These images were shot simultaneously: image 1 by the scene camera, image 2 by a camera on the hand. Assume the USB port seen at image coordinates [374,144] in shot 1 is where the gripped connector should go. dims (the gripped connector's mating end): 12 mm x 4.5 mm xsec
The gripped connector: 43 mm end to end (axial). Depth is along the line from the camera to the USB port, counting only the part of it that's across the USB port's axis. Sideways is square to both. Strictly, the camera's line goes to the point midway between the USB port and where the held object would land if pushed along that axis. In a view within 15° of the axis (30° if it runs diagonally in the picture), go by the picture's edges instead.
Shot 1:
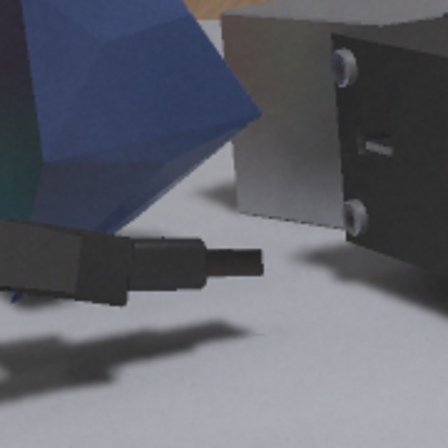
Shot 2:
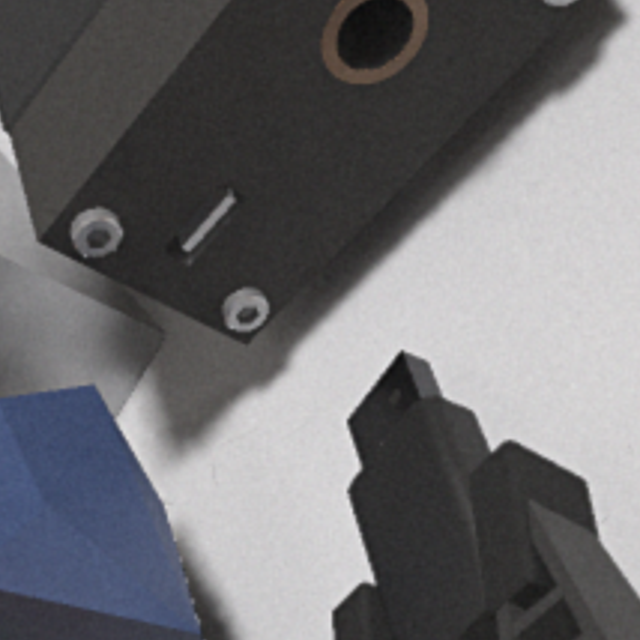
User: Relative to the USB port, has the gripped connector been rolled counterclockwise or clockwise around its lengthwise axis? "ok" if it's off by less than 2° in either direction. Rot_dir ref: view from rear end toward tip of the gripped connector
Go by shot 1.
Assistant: counterclockwise

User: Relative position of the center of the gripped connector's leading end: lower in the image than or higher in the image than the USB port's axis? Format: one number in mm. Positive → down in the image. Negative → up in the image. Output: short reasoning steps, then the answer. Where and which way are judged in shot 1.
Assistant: Tip at [246, 262], USB port at [374, 144]
Gap along the axis ≈ 30.9 mm
Pushed straight in, it lands at [399, 231]
Its miss has a component of 90.5 px down in the image
Scale that way ≈ 5.68 px/mm
Offset = 90.5 / 5.68 = 15.9 mm
Final answer: 15.9

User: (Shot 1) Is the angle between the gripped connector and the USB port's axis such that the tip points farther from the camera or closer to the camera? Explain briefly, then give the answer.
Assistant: If it were straight, the gripped connector would be seen about 65° from end-on
It's seen about 61° from end-on
Its rear end leans 65 - 61 = 4° closer to the camera, so its tip points farther from the camera
Final answer: farther

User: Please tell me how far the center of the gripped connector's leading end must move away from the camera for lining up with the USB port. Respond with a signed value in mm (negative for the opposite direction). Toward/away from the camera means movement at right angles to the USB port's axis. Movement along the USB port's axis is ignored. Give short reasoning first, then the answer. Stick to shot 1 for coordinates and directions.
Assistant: Shot 1: tip at [246, 262], USB port at [374, 144]
Shot 2: tip at [386, 391], USB port at [204, 225]
Let g be the gap along the axis, d the offset away from shot 1's camera, and s the offset downward in shot 1
s ≈ 15.9 mm
In shot 1 it looks 25.3 mm out along the axis: 0.88 g + 0.48 d - 0.01 s = 25.3
In shot 2 it looks 13.9 mm across the axis (right is positive): -0.69 d + 0.73 s = 13.9
Solving: g = 30.7 mm, d = -3.3 mm
Final answer: 3.3
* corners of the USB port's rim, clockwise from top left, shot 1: [356, 125], [391, 135], [393, 163], [358, 153]
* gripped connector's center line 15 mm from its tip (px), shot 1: [168, 263]
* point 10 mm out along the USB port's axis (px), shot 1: [325, 152]
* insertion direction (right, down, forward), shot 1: [0.85, -0.26, 0.46]
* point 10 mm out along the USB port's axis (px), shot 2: [223, 275]
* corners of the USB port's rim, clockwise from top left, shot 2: [221, 183], [248, 199], [188, 265], [161, 251]
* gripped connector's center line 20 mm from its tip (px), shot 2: [425, 498]
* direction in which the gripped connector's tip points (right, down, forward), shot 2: [-0.11, -0.73, 0.67]
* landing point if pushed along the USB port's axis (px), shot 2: [316, 231]

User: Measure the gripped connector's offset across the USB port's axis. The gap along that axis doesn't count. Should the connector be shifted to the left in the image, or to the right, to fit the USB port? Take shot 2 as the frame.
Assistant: It should be shifted to the left.

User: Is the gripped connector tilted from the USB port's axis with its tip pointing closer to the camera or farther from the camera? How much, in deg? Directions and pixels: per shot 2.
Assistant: 10° farther

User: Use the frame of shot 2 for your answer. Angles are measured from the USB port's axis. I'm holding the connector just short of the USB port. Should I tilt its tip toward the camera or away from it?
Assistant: Toward the camera.
